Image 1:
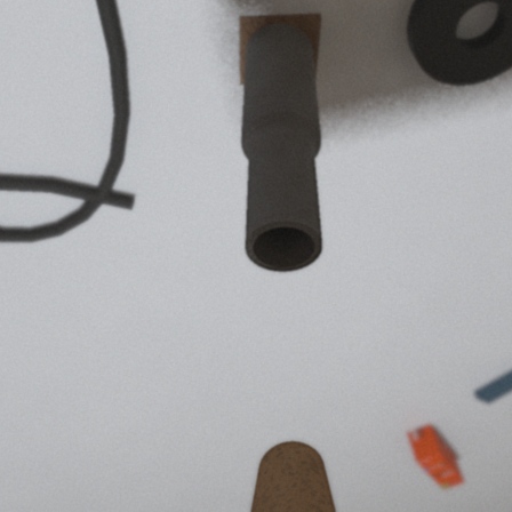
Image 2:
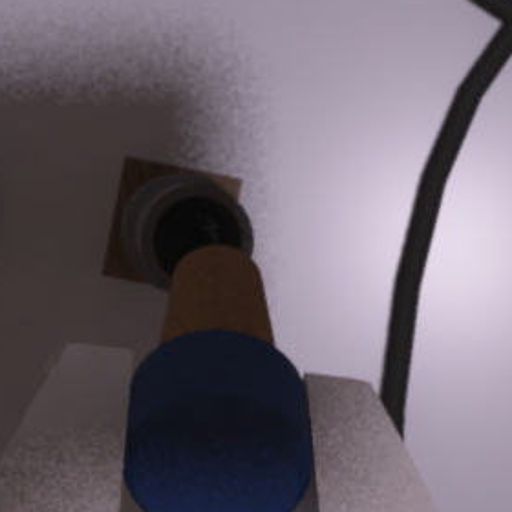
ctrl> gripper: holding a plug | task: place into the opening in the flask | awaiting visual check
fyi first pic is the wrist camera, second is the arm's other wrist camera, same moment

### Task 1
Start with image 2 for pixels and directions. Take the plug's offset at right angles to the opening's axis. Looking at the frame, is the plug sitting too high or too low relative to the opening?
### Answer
Too low

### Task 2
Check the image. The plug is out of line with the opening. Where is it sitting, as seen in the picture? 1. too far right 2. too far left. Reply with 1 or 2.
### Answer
2

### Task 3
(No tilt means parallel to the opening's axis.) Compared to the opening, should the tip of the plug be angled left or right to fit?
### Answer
Left.

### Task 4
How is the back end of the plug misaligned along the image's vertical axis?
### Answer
Tilted down
